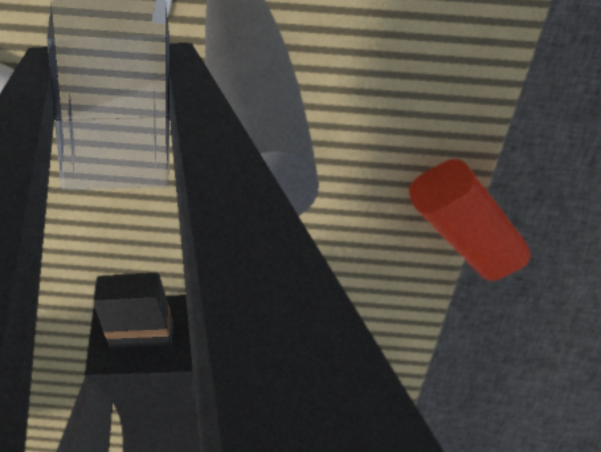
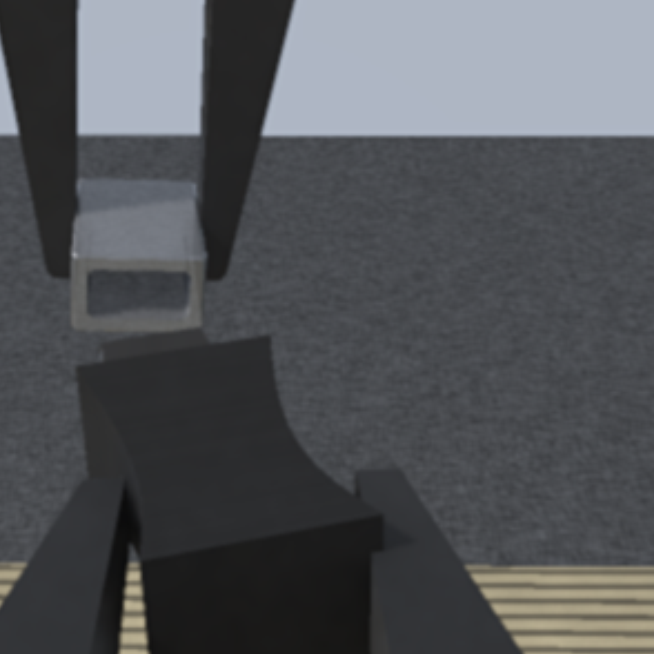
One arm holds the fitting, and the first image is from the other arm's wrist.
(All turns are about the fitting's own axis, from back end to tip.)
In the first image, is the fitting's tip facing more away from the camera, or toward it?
toward
